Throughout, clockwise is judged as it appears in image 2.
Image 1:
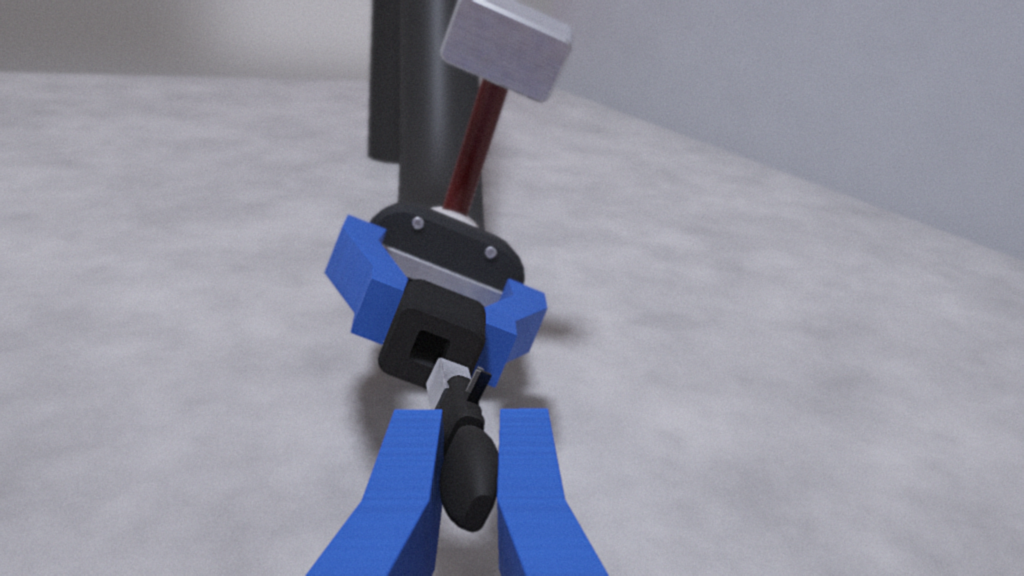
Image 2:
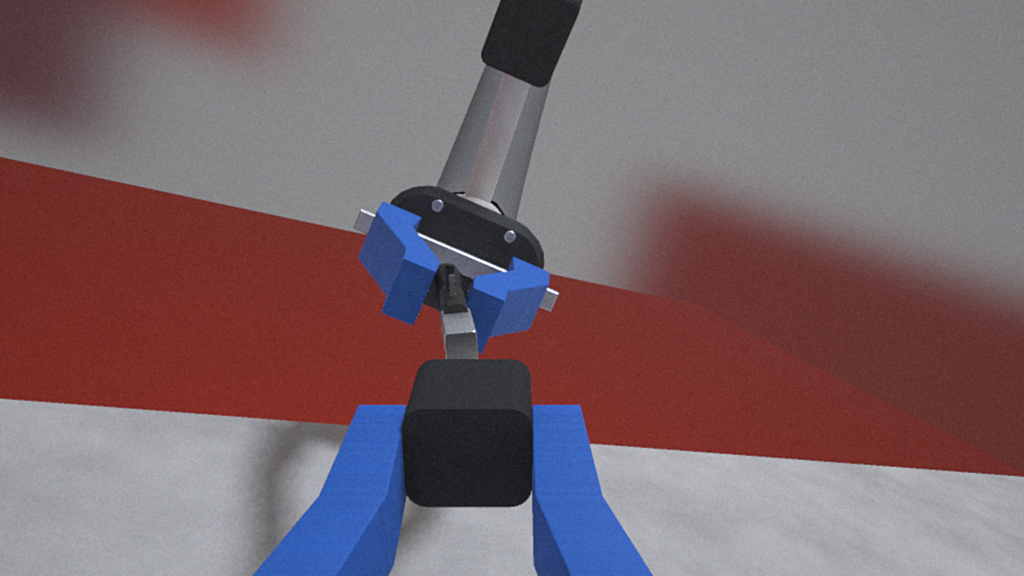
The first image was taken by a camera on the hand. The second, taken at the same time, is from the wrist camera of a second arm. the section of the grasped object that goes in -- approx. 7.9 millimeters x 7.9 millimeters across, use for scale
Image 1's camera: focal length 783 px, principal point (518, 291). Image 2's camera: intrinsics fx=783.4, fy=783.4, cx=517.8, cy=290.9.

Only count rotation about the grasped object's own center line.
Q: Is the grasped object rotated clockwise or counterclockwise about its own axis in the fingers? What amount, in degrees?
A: counterclockwise, 27°
